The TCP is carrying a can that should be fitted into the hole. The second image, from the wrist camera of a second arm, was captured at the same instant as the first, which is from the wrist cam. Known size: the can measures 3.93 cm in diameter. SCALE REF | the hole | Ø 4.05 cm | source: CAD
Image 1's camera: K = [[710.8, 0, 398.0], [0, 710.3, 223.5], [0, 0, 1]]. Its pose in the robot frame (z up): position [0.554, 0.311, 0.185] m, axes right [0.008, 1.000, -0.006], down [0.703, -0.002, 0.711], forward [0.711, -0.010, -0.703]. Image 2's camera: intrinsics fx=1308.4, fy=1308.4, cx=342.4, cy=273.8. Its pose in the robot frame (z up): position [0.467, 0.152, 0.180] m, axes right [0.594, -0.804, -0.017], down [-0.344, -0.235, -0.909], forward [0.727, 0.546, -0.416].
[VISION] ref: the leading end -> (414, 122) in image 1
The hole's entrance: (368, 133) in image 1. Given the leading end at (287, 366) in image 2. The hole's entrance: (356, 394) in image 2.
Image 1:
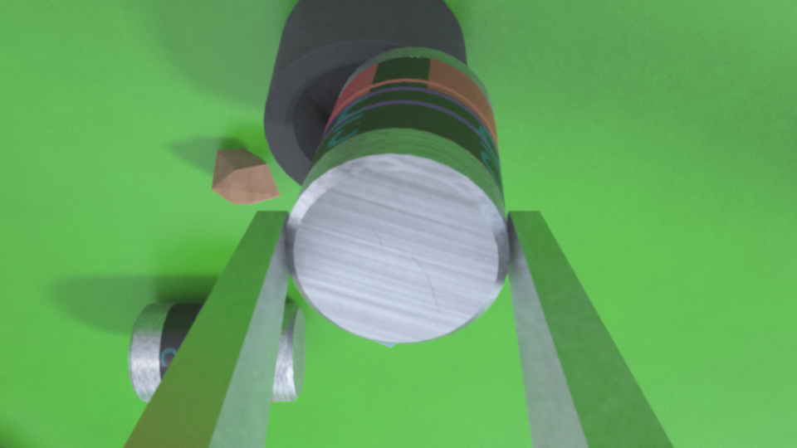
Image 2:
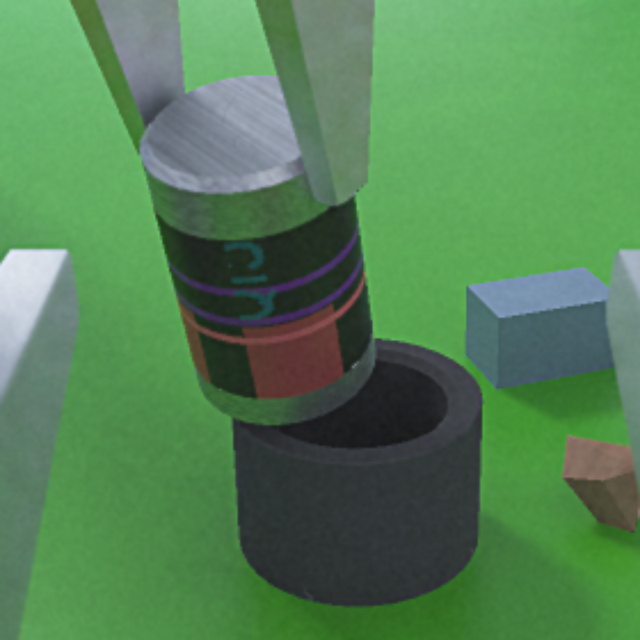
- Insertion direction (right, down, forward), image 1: [0.01, -0.71, 0.70]
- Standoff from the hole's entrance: 7 mm
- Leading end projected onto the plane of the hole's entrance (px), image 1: (414, 105)
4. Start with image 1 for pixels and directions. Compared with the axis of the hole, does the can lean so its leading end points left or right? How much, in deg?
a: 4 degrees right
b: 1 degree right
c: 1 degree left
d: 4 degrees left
a
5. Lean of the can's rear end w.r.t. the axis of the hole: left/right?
Left
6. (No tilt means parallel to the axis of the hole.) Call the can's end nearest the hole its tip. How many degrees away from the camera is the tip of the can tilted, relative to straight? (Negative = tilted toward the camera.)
15°
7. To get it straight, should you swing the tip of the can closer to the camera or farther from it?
closer
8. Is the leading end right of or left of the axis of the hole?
Right
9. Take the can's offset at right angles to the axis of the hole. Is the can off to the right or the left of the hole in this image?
The right
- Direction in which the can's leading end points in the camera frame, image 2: [0.12, 0.77, 0.62]
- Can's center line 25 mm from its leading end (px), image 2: (270, 278)
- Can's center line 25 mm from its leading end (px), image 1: (408, 166)
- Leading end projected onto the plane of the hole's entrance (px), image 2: (288, 396)
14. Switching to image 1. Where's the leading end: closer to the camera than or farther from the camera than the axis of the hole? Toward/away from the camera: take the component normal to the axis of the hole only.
Closer
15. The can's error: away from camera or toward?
Toward the camera.
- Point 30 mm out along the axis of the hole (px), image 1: (364, 212)
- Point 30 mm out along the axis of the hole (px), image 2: (354, 271)
